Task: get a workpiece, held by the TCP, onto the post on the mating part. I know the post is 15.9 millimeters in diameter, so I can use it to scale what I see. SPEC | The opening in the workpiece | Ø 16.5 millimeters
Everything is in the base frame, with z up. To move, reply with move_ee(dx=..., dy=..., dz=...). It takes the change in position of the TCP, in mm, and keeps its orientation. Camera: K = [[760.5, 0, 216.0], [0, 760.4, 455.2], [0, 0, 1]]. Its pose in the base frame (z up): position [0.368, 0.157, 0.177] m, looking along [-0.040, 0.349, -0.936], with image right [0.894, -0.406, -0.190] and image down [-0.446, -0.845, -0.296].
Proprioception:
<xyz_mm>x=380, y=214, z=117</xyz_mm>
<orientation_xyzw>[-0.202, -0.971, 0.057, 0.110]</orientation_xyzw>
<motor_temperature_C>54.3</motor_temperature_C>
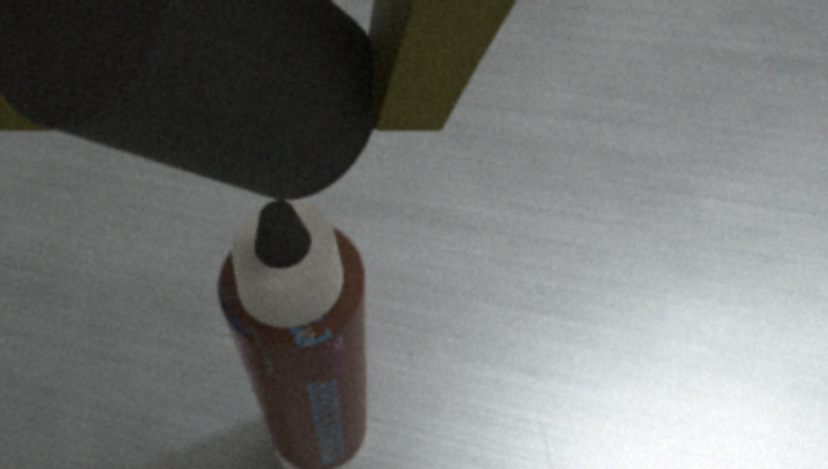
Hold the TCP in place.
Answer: move_ee(dx=0, dy=0, dz=0)
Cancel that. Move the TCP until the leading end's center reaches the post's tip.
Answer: move_ee(dx=-4, dy=2, dz=-18)
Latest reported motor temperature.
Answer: 54.3 C
